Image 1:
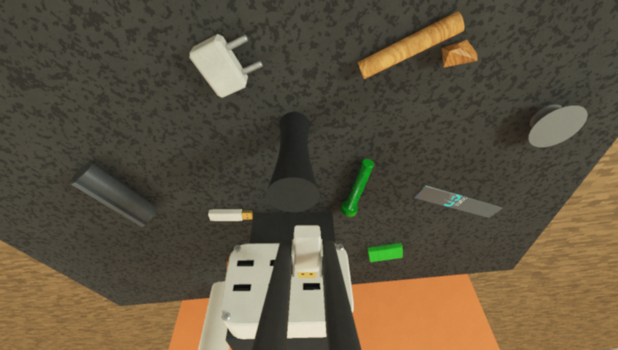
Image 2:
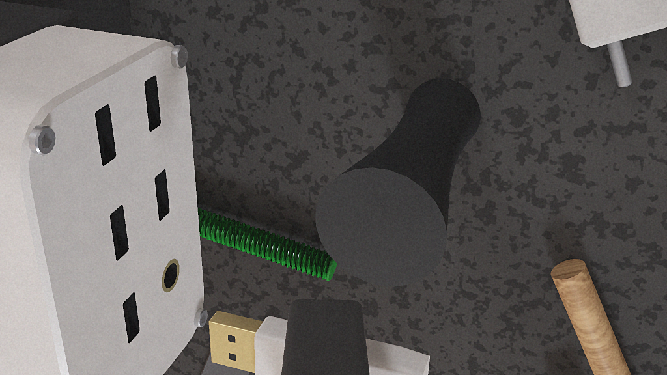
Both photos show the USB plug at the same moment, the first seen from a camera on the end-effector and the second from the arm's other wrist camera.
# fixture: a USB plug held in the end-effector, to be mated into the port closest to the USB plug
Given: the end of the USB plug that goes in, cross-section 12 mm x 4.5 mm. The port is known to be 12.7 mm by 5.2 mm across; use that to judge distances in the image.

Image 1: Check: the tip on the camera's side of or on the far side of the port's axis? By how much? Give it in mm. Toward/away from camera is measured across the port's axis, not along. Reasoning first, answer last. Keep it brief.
Image 1: tip at (307, 274), port at (311, 286)
Image 2: tip at (214, 336), port at (131, 317)
Let g be the gap along the axis, d the offset away from image 1's camera, and s the offset to the right in image 1
s ≈ -3.4 mm
In image 1 it looks 6.9 mm out along the axis: 0.39 g + 0.92 d + 0.02 s = 6.9
In image 2 it looks 19.1 mm out along the axis: 0.88 g + 0.36 d + 0.31 s = 19.1
Solving: g = 24.0 mm, d = -2.6 mm
So: 2.6 mm to the camera's side

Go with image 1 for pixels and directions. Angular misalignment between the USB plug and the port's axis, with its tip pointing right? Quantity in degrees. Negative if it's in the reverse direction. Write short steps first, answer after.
Tip at (307, 274)
30 mm back along its center line: (307, 251)
If it were straight, that would be at (307, 251)
The difference has a component of 0.5 px left
At about 1.75 px/mm, that's 0.5 / 1.75 = 0.3 mm
Its rear end leans asin(0.3 / 30) = 1° that way, so its tip points right
So: 1

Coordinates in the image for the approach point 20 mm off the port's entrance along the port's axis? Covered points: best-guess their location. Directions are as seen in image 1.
(312, 273)

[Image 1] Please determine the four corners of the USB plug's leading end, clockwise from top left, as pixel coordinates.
(297, 271), (316, 271), (316, 278), (297, 278)

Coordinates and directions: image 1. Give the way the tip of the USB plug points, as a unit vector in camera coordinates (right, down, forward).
[-0.01, 0.68, 0.73]

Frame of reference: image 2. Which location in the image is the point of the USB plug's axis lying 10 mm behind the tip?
(253, 346)

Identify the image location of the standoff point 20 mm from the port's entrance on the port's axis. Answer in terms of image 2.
(204, 336)

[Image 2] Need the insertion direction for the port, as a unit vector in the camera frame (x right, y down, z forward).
[-0.94, -0.18, 0.28]

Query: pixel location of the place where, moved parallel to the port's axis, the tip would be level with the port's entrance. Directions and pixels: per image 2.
(123, 312)

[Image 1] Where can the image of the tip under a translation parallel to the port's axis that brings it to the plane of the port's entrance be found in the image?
(306, 290)
